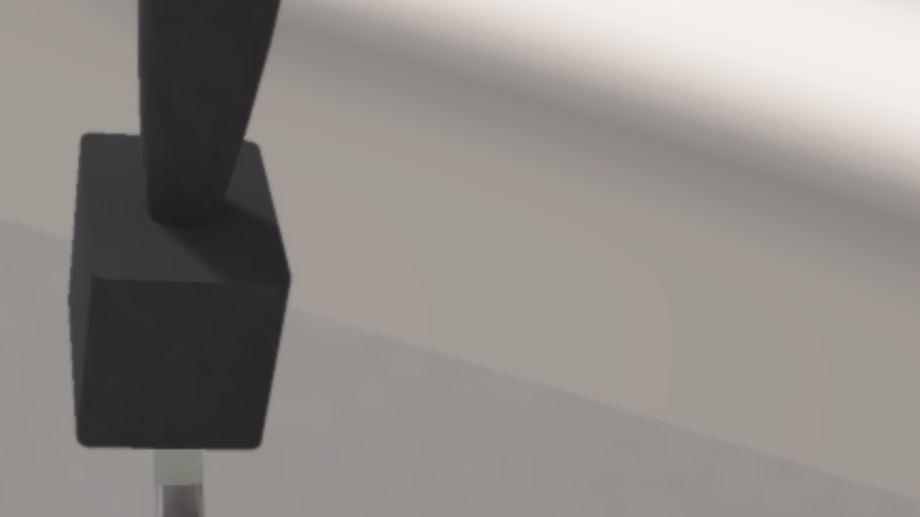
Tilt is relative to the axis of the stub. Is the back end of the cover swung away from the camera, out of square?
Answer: No

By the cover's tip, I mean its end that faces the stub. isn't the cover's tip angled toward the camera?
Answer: no

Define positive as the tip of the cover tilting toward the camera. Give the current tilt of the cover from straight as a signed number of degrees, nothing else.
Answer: -19

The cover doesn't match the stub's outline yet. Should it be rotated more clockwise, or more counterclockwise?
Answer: It should be rotated more clockwise.

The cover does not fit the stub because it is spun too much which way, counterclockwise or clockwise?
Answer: counterclockwise

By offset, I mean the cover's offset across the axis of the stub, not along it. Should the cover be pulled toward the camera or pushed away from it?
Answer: pulled

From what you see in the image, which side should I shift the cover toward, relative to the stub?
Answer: The right

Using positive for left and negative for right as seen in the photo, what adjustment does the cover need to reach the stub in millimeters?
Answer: -1.0 mm

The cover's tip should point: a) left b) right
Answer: b

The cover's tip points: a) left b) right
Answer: a
